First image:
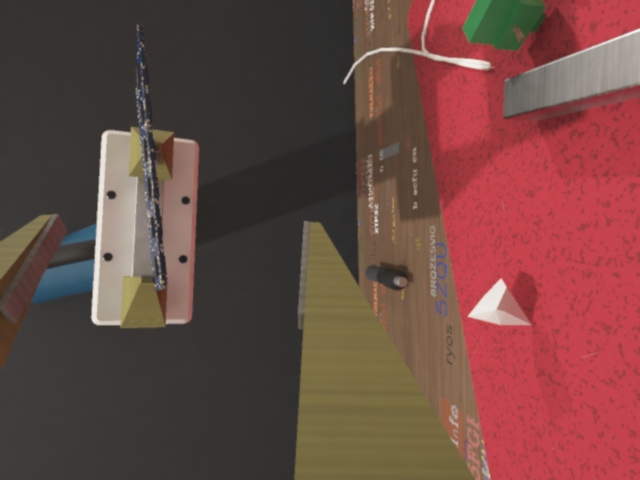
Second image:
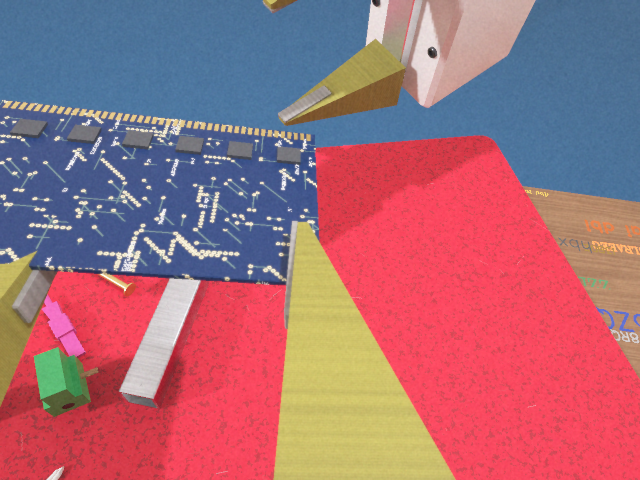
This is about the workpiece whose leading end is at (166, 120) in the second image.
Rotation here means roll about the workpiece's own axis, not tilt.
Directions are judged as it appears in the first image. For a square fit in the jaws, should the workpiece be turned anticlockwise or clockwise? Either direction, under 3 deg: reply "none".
Clockwise
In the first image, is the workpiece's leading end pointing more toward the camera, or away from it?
Toward
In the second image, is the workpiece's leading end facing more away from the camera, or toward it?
Away
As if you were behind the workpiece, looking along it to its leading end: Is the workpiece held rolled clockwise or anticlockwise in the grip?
Clockwise
